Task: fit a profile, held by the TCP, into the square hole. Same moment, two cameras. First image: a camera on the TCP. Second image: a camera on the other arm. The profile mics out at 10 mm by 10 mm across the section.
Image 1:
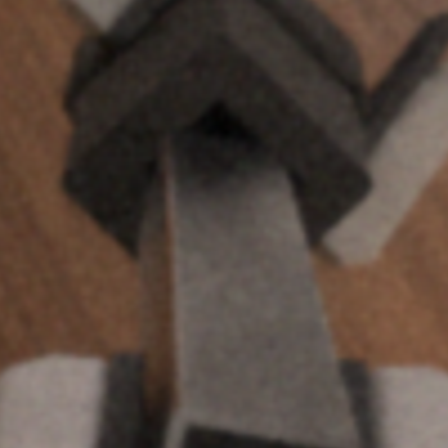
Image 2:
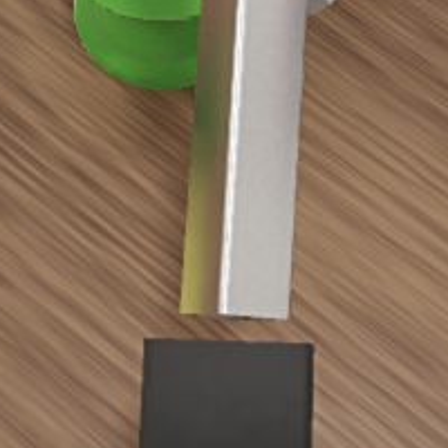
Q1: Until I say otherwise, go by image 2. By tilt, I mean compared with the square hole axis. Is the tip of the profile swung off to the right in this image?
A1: No.
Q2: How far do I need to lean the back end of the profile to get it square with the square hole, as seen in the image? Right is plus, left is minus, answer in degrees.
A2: -2°
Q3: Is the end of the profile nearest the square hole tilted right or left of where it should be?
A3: left
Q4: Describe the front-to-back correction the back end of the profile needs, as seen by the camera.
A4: Leaning away from the camera
